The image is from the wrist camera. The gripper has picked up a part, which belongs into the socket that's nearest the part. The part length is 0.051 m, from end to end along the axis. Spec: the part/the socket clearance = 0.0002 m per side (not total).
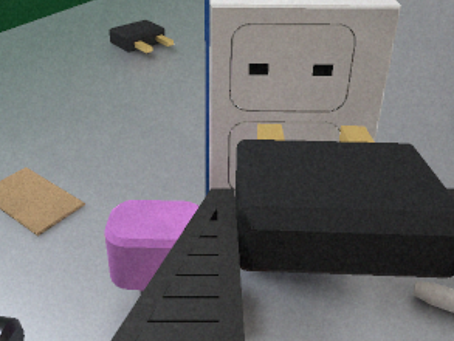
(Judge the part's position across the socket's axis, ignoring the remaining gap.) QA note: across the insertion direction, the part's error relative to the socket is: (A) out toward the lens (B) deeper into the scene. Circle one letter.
A
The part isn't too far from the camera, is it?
No, it isn't.
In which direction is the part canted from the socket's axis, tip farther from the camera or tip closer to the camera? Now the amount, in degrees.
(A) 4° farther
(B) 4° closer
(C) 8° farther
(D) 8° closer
C
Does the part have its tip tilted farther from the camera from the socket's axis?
Yes
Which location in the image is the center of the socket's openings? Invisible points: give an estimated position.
(290, 69)
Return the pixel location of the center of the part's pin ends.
(310, 130)
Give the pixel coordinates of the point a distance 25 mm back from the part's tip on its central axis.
(326, 176)
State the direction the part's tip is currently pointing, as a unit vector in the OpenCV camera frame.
[0.05, -0.35, 0.93]
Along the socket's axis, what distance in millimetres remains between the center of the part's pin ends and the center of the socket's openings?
41.8 mm
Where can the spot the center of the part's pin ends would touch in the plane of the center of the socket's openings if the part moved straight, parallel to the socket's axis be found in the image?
(290, 66)
